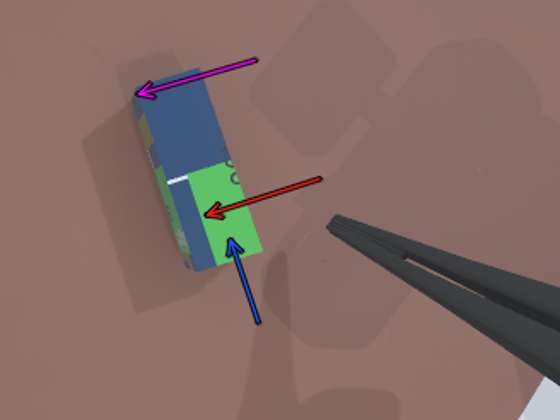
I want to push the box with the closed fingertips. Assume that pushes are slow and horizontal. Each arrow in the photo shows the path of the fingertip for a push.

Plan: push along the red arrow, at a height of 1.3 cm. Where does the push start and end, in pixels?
From (319, 178) to (207, 214)

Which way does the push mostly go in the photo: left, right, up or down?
left

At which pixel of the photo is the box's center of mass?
(192, 170)

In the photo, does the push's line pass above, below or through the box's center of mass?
Below it

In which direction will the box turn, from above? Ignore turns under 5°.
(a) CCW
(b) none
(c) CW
c
